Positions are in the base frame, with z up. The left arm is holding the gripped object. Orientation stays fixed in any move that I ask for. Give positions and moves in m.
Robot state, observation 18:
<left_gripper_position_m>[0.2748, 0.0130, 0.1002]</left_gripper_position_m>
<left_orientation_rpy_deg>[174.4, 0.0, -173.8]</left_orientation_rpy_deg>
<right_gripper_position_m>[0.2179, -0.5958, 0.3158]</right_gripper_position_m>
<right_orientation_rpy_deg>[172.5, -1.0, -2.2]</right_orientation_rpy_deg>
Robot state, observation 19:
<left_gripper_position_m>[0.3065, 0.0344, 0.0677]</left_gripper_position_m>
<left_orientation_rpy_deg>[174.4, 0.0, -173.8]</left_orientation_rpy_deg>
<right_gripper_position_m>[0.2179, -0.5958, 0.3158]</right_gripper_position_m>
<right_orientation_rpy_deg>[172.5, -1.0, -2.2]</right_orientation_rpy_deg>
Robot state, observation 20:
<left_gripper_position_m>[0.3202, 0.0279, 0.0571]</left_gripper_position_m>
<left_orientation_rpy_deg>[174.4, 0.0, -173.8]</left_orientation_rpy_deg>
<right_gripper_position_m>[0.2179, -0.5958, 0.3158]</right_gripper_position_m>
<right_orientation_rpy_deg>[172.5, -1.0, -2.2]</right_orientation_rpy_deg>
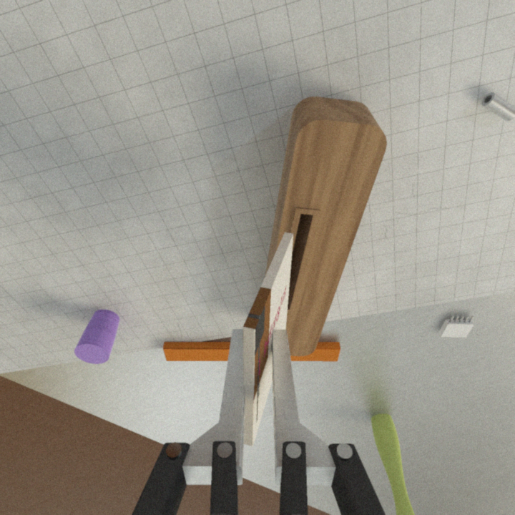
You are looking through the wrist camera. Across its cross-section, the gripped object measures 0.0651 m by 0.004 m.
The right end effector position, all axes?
[0.2179, -0.5958, 0.3158]

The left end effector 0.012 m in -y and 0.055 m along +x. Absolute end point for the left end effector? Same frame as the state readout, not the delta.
[0.3752, 0.0159, 0.0571]

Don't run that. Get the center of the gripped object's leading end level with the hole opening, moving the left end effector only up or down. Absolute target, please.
[0.3202, 0.0279, 0.0426]
